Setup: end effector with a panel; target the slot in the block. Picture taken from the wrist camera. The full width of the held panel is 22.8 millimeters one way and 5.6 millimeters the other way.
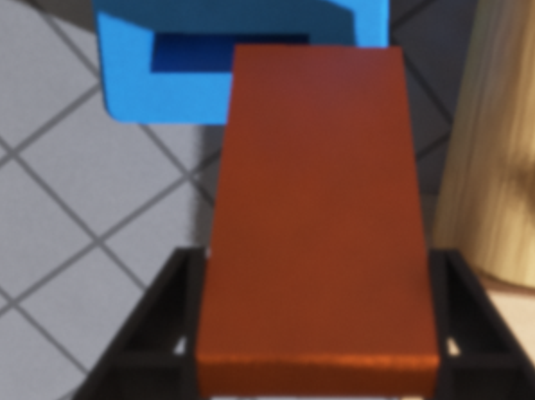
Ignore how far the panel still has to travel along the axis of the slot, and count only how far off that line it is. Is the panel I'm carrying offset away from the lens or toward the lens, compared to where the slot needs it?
It's offset toward the lens.
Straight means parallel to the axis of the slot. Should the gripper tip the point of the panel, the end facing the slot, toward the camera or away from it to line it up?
Away from it
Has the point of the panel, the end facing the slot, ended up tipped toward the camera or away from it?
Toward the camera
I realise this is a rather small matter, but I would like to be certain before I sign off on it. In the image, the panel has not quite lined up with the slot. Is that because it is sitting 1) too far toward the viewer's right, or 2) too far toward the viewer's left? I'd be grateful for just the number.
1
